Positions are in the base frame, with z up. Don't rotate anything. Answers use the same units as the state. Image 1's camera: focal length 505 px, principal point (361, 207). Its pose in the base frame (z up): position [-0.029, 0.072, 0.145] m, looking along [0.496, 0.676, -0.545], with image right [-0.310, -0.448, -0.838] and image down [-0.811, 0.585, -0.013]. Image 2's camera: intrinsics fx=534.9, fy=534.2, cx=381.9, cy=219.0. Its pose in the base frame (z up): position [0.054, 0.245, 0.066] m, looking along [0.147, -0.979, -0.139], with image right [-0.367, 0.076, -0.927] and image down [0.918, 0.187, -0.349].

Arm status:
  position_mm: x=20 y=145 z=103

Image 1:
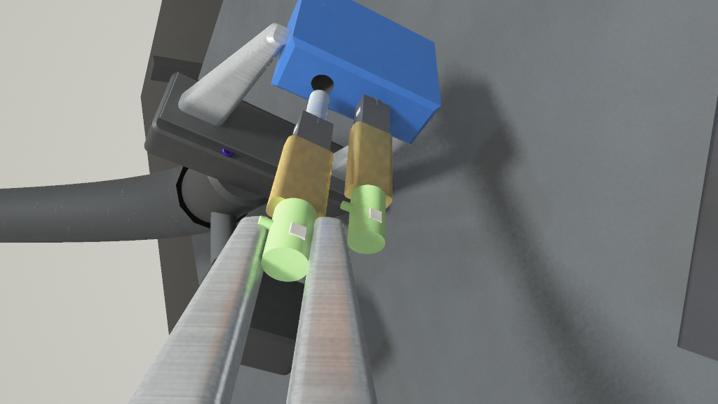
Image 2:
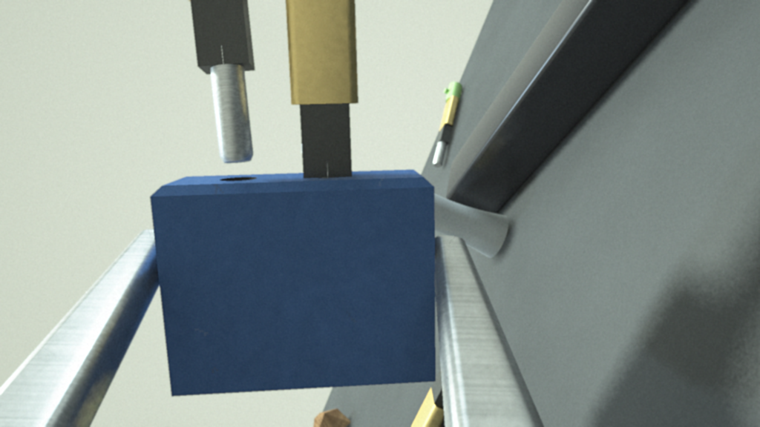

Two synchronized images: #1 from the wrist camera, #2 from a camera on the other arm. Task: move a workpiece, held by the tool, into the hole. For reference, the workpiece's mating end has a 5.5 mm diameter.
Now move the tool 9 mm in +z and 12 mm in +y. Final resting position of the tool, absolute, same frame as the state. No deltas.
x=20 y=157 z=112
